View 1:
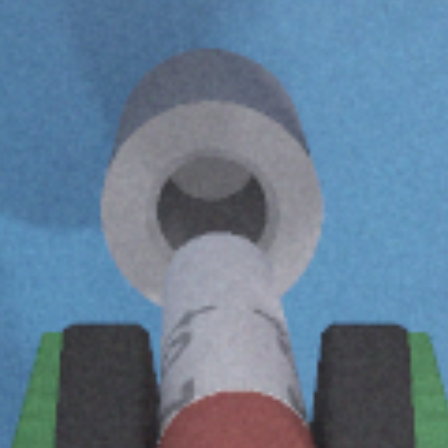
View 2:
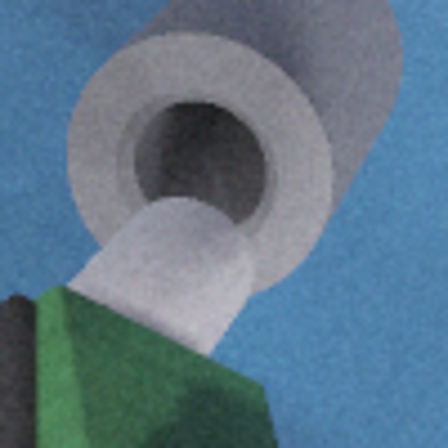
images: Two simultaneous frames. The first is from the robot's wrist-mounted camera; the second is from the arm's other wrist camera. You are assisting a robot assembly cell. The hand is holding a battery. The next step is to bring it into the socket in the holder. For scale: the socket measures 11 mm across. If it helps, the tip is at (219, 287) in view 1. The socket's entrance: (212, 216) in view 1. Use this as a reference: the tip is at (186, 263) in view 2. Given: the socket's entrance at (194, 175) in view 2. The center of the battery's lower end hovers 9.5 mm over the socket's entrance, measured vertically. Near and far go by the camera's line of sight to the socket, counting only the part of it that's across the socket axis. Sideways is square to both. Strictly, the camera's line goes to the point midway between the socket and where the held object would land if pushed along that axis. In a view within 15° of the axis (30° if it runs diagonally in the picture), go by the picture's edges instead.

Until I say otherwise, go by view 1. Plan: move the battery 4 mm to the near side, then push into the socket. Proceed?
Not yet. Tilt the battery's rear end 2.7° to the far side, pivoting on its tip. Then make that move, and push it straight in.
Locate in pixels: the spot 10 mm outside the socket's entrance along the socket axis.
(213, 252)
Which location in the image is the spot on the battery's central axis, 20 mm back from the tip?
(228, 375)
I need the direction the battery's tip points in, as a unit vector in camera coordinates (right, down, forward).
[-0.06, -0.51, 0.86]
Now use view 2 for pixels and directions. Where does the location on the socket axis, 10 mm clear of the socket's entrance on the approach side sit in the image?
(150, 231)
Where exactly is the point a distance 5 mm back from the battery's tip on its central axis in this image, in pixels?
(162, 292)
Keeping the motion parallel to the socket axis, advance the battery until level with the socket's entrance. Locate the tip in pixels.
(225, 209)
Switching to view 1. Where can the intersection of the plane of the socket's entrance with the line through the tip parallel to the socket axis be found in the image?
(218, 251)
